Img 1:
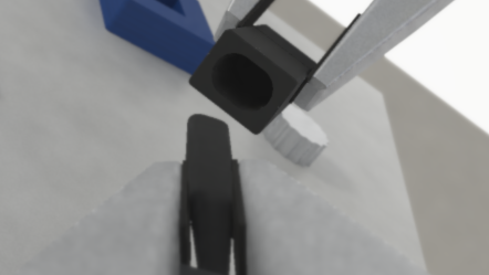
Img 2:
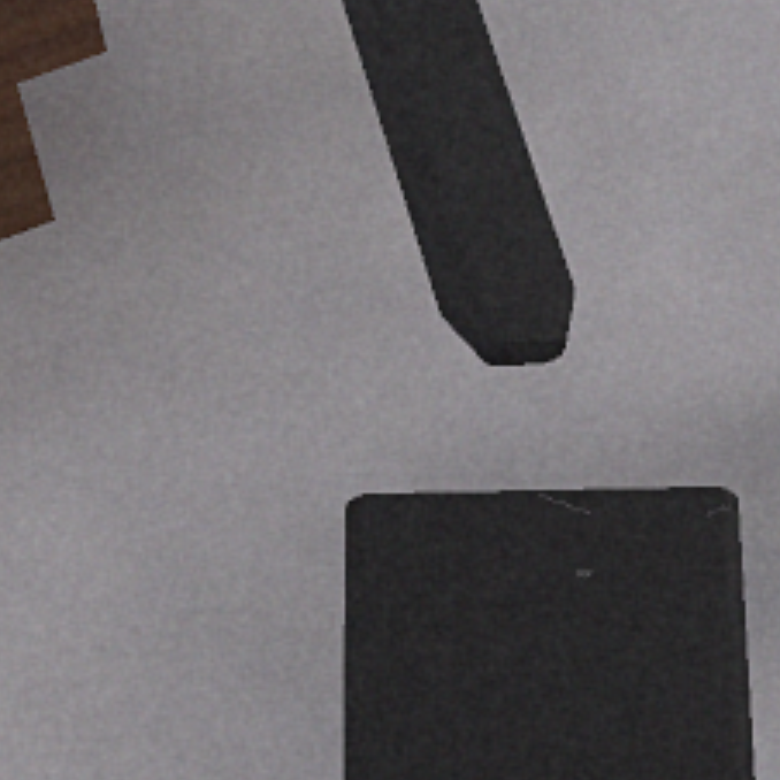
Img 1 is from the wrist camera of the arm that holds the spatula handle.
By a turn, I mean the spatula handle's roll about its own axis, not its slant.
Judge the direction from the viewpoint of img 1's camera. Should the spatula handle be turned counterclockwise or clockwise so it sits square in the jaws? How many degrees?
Counterclockwise, 19°
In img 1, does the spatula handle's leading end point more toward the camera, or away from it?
Away
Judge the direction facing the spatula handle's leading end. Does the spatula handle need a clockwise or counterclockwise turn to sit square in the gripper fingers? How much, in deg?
Clockwise, 19°
